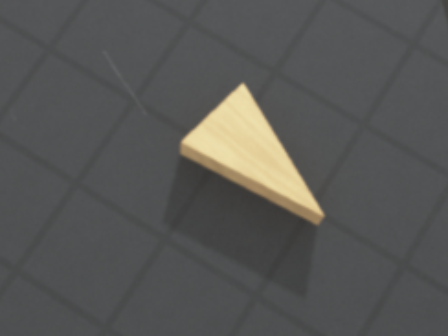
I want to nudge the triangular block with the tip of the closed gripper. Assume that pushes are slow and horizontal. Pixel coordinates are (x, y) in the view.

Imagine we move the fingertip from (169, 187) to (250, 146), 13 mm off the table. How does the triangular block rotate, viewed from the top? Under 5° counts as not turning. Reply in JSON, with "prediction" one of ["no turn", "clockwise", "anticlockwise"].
{"prediction": "clockwise"}
